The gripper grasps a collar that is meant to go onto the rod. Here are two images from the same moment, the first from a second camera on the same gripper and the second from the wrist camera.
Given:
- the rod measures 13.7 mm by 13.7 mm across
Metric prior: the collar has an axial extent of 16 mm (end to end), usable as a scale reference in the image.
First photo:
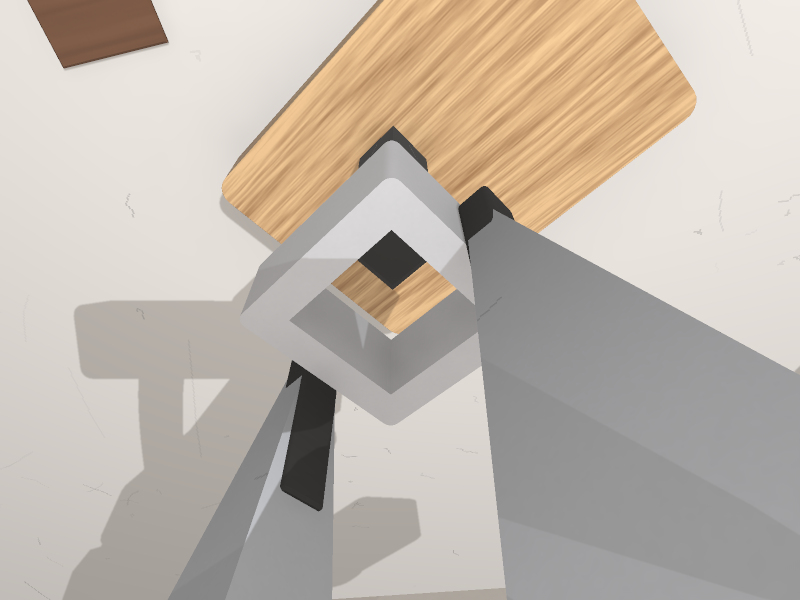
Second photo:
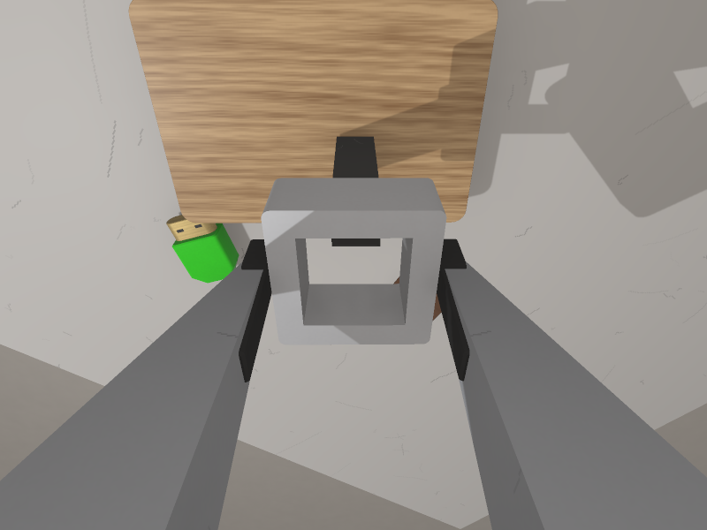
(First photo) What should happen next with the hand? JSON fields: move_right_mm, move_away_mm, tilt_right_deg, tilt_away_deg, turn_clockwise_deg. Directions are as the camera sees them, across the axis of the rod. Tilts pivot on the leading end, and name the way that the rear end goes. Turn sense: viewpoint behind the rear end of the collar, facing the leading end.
{"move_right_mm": 0.3, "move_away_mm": 1.0, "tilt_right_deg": 0, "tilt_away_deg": 0, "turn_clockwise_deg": 0}
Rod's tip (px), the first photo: (392, 255)
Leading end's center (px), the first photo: (391, 270)
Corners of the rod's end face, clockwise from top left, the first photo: (357, 255), (393, 223), (428, 255), (392, 285)
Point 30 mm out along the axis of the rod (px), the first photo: (392, 347)
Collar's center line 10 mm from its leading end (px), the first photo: (391, 299)
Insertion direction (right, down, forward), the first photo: [-0.01, -0.57, 0.82]
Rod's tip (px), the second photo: (356, 228)
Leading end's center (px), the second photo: (354, 245)
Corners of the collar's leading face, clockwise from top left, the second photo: (272, 177), (434, 177), (420, 301), (287, 302)
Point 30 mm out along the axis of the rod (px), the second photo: (356, 298)
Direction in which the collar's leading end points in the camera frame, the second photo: [-0.01, -0.57, 0.82]
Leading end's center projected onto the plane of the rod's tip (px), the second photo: (354, 231)
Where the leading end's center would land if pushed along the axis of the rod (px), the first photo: (391, 251)
